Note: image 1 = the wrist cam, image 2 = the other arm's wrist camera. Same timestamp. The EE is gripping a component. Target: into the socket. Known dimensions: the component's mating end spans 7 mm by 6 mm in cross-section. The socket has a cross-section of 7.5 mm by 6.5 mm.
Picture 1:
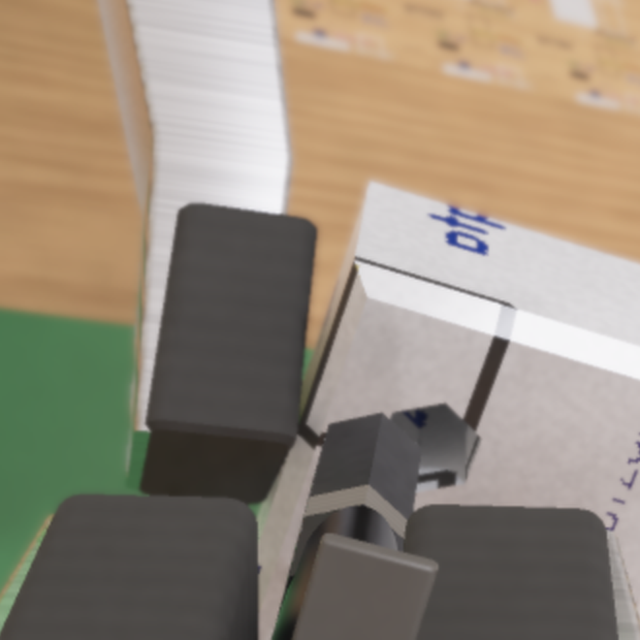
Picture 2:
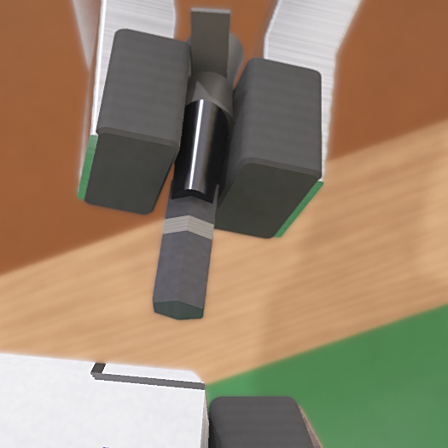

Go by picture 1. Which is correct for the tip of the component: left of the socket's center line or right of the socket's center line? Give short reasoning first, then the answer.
Leading end at (368, 457), socket at (429, 448)
Gap along the axis ≈ 8.9 mm
Pushed straight in, it lands at (378, 388)
Its miss has a component of 56.5 px left
Scale that way ≈ 14.62 px/mm
Offset = 56.5 / 14.62 = 3.9 mm
So: Left
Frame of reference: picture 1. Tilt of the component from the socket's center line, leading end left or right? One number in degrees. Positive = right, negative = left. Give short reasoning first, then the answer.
Leading end at (368, 457)
10 mm back along its center line: (350, 547)
If it were straight, that would be at (355, 551)
The difference has a component of 5.3 px left
At about 17.6 px/mm, that's 5.3 / 17.6 = 0.3 mm
Its tail end leans asin(0.3 / 10) = 2° that way, so its leading end points right
So: +2
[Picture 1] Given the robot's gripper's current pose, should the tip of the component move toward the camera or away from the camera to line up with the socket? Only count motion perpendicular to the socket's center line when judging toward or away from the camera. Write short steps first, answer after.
Picture 1: leading end at (368, 457), socket at (429, 448)
Picture 2: leading end at (177, 310), socket at (131, 390)
Let g be the gap along the axis, d the offset away from picture 1's camera, and s the offset to the right in picture 1
s ≈ -3.9 mm
In picture 1 it looks 0.8 mm out along the axis: 0.52 g + 0.86 d + 0.03 s = 0.8
In picture 2 it looks 9.6 mm out along the axis: 0.97 g - 0.26 d + 0.01 s = 9.6
Solving: g = 8.8 mm, d = -4.3 mm
So: Away
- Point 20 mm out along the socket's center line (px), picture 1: (415, 633)
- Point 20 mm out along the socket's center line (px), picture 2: (151, 237)
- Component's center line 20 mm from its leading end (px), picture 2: (197, 166)
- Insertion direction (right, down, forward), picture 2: [-0.13, 0.85, -0.51]
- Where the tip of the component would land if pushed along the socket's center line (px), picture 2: (169, 386)
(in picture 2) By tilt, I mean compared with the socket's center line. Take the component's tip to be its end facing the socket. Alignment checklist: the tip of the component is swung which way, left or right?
left
